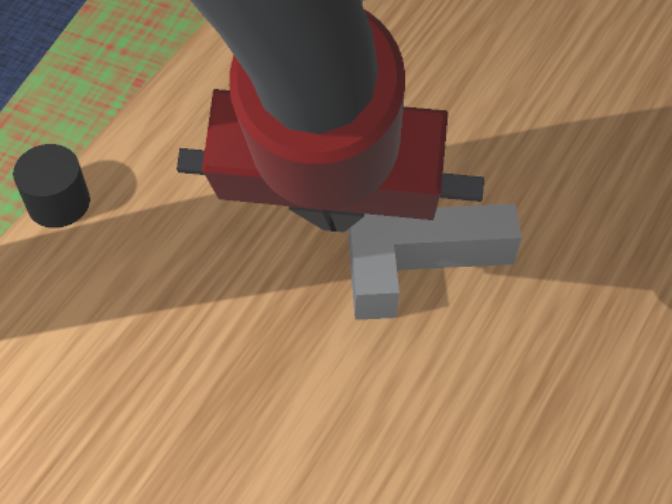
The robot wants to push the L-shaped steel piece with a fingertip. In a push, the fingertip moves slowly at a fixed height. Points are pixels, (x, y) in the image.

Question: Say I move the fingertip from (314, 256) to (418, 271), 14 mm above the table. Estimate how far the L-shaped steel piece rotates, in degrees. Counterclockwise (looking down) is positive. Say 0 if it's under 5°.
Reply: 16
